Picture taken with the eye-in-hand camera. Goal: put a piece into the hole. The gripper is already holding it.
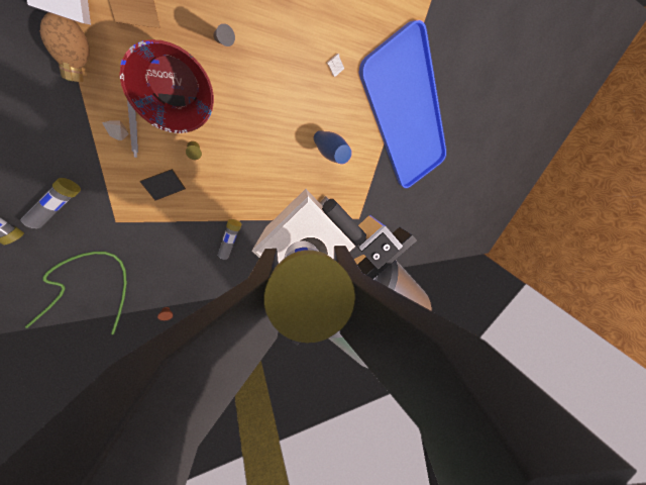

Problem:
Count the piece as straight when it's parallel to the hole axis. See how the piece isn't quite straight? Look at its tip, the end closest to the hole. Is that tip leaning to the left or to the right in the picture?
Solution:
Left

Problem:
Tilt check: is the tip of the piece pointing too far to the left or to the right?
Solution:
left

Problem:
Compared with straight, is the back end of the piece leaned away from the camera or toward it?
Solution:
Toward the camera

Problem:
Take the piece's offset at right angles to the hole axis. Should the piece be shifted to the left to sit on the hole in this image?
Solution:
No

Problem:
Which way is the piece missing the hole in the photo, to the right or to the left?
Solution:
It's missing it to the left.

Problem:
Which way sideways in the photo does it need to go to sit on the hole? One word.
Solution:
right

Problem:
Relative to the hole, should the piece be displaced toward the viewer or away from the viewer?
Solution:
Away from the viewer

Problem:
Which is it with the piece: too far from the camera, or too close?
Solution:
Too close to the camera, 1.8 mm.

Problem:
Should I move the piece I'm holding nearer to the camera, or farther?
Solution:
I should move it farther.
